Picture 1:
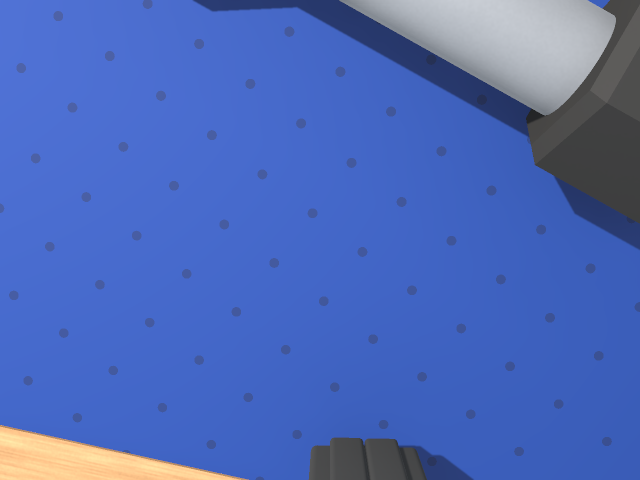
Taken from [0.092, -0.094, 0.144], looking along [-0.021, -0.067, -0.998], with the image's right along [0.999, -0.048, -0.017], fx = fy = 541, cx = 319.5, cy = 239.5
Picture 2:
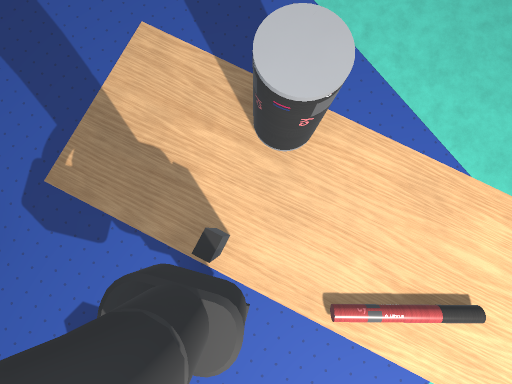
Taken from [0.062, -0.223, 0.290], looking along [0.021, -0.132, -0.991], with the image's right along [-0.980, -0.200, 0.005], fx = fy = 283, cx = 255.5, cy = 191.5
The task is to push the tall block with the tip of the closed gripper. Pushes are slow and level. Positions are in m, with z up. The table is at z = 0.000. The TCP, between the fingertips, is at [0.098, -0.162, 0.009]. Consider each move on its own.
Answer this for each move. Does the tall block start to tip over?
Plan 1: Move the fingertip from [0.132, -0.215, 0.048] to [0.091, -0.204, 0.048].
Yes.
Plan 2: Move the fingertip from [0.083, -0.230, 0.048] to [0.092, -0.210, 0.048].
Yes.
